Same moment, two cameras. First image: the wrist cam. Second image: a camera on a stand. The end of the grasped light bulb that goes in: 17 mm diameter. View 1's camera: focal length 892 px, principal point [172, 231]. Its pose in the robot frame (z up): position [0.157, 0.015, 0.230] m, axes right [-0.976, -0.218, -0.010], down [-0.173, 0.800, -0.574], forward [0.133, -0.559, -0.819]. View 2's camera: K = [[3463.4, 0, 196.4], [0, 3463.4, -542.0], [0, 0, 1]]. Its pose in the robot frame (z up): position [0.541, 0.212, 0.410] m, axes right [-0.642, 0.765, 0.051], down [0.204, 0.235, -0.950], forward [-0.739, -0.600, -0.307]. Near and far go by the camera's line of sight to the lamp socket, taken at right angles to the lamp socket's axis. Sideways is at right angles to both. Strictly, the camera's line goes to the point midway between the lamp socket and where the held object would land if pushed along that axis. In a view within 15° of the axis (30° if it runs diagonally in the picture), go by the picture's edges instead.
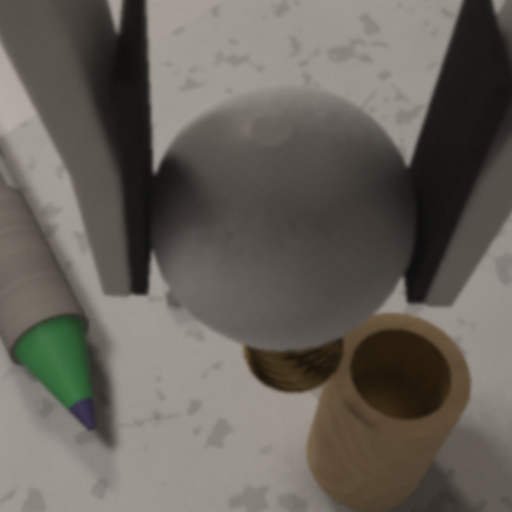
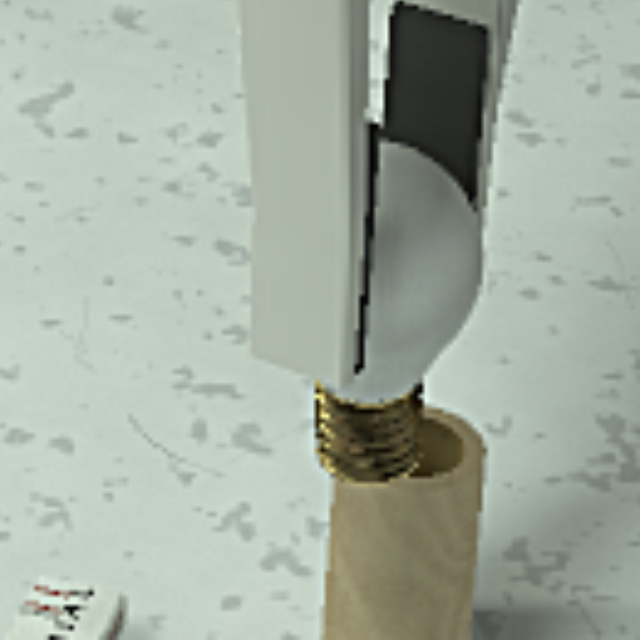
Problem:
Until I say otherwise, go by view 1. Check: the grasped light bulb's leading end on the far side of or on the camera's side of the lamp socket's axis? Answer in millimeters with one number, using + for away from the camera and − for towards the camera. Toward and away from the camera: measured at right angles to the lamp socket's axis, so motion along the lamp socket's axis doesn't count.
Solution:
-8.6

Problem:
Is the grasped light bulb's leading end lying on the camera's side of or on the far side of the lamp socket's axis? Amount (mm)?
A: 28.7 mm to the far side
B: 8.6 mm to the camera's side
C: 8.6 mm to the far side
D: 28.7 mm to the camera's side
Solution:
B

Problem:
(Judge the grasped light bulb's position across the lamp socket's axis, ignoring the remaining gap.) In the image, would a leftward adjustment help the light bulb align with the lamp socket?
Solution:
No

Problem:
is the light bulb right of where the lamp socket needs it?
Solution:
no

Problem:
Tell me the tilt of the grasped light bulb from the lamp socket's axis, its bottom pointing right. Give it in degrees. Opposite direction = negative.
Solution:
8

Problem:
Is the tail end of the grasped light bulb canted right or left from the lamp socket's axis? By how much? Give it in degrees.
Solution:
left, 8°
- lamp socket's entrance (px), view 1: [400, 372]
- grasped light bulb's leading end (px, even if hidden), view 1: [293, 350]
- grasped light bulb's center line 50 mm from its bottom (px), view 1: [274, 158]
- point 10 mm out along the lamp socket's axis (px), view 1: [412, 346]
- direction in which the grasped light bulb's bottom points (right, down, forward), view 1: [0.16, 0.57, 0.80]
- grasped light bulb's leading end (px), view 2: [369, 452]
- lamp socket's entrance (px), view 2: [411, 445]
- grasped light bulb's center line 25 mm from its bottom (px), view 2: [368, 325]
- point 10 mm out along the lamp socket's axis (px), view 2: [415, 392]
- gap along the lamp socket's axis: 10.6 mm
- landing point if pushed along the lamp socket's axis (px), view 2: [364, 510]
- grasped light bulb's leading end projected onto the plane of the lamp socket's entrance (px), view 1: [287, 378]
